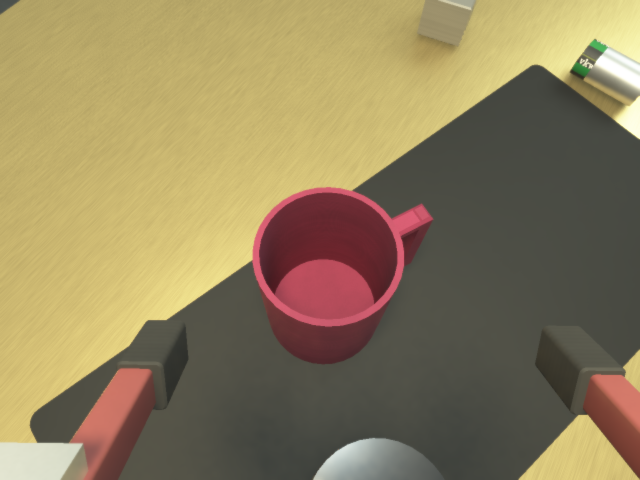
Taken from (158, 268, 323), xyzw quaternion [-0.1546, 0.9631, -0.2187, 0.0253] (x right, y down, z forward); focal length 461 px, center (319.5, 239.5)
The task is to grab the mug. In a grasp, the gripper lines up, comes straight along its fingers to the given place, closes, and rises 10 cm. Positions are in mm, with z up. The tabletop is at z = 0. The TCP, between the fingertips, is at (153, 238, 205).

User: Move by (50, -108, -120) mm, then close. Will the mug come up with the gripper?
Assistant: No.

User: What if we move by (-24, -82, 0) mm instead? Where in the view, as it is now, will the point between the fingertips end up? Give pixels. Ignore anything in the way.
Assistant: (501, 125)

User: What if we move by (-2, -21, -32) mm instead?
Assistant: (376, 307)

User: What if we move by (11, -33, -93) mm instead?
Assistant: (339, 313)

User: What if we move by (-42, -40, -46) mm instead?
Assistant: (487, 304)

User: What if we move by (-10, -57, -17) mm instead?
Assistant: (431, 205)

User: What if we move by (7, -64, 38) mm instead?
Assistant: (424, 48)

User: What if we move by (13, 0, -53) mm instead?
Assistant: (312, 364)
